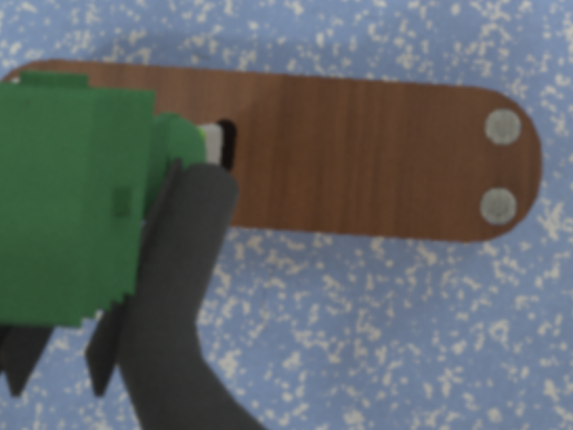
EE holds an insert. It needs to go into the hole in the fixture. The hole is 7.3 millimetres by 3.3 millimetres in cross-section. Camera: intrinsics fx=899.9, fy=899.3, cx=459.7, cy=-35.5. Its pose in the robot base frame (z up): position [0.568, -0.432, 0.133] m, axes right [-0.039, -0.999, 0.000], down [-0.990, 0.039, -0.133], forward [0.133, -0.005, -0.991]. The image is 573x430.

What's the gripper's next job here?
It's lined up and straight, so guide it straight in.
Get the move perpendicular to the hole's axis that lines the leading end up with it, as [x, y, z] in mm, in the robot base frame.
[0.0, -0.1, 0.0]
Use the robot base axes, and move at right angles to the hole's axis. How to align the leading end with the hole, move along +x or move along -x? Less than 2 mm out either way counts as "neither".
neither
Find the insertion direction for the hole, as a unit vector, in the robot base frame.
[0.00, 0.00, -1.00]
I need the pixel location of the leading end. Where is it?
(211, 150)
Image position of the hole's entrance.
(222, 147)
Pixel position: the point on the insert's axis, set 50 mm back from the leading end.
(11, 202)
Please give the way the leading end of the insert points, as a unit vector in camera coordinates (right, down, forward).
[0.00, 0.13, 0.99]
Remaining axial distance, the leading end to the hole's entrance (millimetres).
Hard to tell from nearly end-on: about 0 to 8 mm. A side view would help.
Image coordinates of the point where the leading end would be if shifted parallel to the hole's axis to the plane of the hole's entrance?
(222, 147)
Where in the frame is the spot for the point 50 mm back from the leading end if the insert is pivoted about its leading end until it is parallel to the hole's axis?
(10, 201)
